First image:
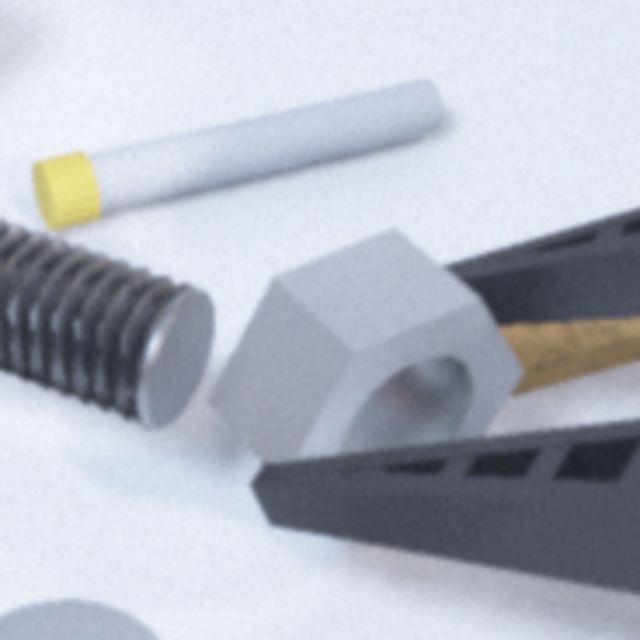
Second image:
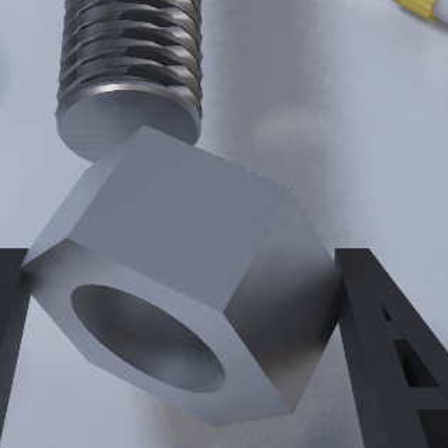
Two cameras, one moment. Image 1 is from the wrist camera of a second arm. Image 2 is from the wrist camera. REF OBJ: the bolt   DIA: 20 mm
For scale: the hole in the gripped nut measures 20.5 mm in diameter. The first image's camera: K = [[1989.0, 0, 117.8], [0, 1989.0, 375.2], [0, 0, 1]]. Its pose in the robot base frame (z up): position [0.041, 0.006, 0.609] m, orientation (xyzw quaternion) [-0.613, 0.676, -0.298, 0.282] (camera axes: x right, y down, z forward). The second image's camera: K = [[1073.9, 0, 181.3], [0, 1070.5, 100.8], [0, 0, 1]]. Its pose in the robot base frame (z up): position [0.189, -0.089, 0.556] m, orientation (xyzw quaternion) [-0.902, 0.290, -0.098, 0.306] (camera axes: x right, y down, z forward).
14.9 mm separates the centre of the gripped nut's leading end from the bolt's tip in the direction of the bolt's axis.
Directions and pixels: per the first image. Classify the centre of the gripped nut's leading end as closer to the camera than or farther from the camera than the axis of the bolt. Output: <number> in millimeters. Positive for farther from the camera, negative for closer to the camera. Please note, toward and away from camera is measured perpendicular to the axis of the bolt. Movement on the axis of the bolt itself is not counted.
7.7
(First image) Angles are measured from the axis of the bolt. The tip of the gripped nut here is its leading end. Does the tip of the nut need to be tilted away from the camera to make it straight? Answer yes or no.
no
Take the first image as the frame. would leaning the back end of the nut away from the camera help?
yes
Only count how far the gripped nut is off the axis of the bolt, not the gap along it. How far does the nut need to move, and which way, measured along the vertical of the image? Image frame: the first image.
7.9 mm toward the bottom
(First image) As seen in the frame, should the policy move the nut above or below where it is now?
Below
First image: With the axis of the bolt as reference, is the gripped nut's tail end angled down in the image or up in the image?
Down
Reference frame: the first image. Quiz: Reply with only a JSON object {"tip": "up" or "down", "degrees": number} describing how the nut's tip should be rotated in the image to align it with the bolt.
{"tip": "down", "degrees": 19}
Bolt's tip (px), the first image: (182, 361)
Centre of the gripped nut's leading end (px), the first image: (325, 347)
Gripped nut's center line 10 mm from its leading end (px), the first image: (372, 392)
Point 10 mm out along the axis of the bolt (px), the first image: (252, 387)
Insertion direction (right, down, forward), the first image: [-0.86, -0.33, 0.39]
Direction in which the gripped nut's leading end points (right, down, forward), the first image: [-0.52, -0.56, 0.64]
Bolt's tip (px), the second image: (128, 131)
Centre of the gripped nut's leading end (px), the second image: (214, 227)
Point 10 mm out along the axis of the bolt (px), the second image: (126, 195)
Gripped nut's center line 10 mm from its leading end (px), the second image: (175, 292)
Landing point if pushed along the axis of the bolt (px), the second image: (212, 130)
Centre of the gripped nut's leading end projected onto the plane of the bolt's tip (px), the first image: (223, 311)
